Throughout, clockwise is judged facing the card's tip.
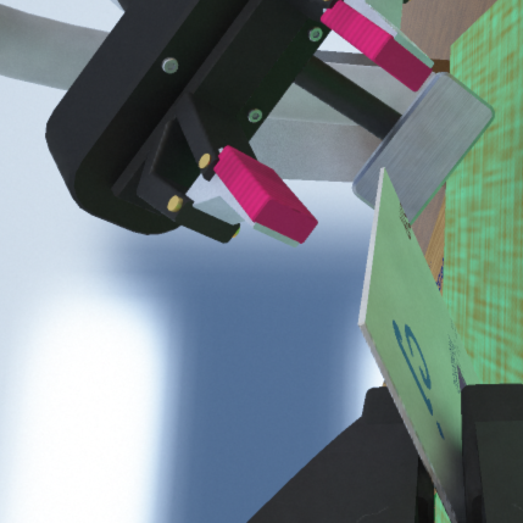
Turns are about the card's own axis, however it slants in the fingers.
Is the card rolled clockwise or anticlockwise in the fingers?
clockwise
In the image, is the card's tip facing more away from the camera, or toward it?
away
